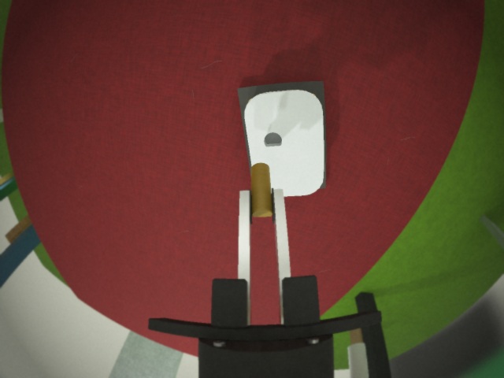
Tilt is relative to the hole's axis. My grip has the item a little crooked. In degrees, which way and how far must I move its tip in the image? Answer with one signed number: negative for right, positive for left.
-11.1°
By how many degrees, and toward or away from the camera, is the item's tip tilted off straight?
26.9 degrees, toward the camera.
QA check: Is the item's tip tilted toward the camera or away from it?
The tip is tilted 26.9° toward the camera.
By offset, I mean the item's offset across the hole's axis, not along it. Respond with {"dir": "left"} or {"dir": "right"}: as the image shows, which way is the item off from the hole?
{"dir": "left"}
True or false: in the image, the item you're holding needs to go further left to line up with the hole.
False
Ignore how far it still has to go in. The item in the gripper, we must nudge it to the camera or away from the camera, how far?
To the camera, 14.5 mm.
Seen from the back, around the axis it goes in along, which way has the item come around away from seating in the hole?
Clockwise
